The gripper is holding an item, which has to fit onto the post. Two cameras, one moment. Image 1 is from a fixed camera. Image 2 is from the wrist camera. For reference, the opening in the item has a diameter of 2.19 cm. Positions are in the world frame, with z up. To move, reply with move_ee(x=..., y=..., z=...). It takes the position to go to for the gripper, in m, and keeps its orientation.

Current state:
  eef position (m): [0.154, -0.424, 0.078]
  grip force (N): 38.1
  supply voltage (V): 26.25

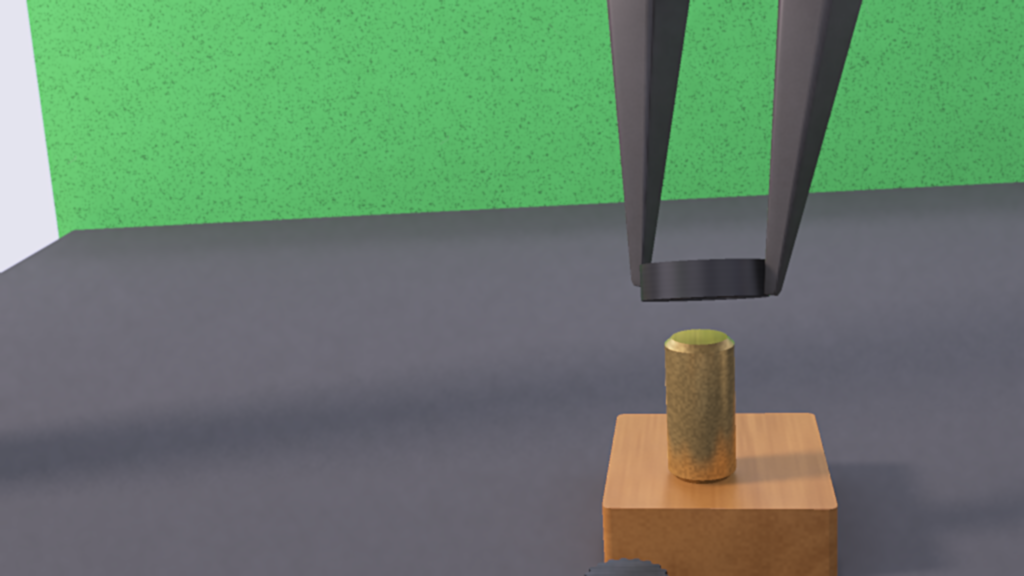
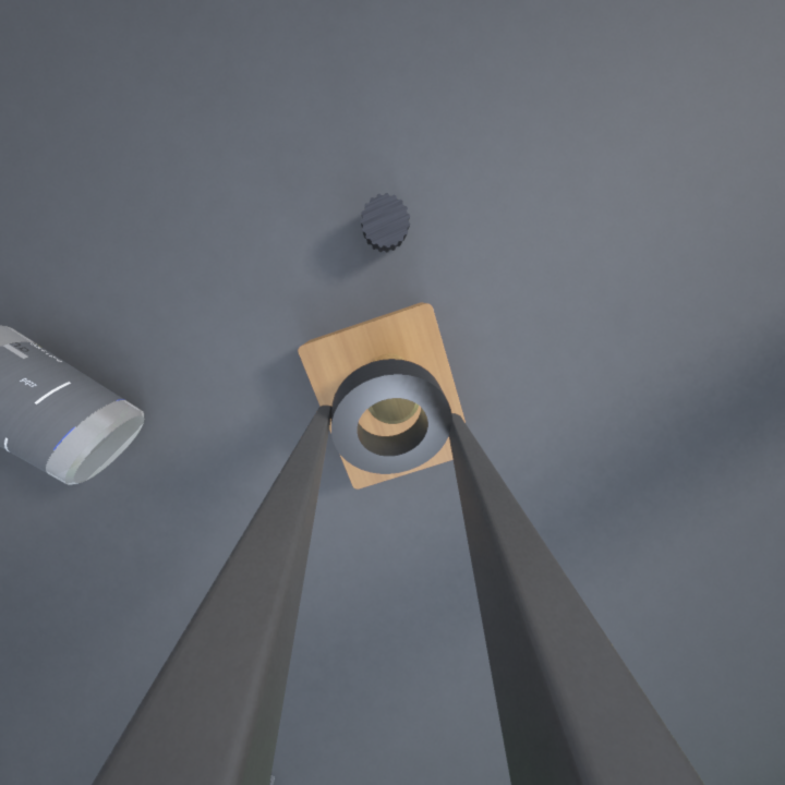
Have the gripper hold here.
move_ee(x=0.154, y=-0.424, z=0.078)

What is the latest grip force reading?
38.1 N
